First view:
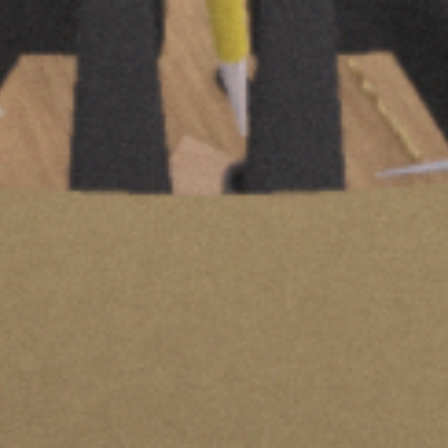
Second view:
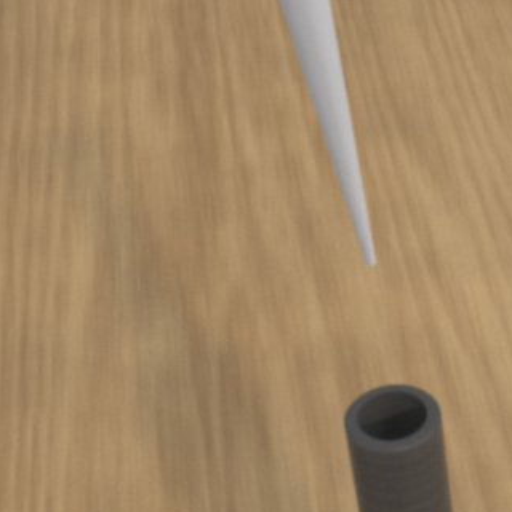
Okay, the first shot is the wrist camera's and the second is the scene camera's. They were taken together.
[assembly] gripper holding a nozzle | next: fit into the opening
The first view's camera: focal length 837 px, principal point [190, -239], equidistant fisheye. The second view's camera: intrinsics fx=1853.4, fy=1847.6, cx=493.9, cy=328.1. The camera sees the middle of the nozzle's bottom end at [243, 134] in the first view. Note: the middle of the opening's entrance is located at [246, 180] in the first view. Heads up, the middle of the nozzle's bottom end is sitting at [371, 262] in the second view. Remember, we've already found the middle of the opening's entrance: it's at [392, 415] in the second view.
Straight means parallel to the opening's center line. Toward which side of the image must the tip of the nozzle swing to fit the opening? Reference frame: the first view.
Left

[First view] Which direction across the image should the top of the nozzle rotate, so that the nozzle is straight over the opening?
Right

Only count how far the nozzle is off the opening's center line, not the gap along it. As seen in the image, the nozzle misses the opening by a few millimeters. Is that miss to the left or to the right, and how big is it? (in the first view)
To the left, 2 mm

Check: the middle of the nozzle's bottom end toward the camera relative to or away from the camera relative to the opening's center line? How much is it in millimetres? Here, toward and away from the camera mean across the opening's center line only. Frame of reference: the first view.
4 mm away

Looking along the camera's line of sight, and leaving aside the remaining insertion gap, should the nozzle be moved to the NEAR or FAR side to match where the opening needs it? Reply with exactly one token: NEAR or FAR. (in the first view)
NEAR
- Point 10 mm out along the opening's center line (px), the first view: [248, 168]
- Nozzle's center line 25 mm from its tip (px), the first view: [237, 92]
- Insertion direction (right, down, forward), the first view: [0.02, 0.75, 0.66]
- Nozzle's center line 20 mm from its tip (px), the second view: [339, 137]
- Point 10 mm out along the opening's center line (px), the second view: [384, 362]
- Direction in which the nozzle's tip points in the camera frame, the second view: [0.15, 0.76, 0.64]
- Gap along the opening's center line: 24 mm
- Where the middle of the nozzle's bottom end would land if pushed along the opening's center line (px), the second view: [389, 393]
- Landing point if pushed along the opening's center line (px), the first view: [240, 166]
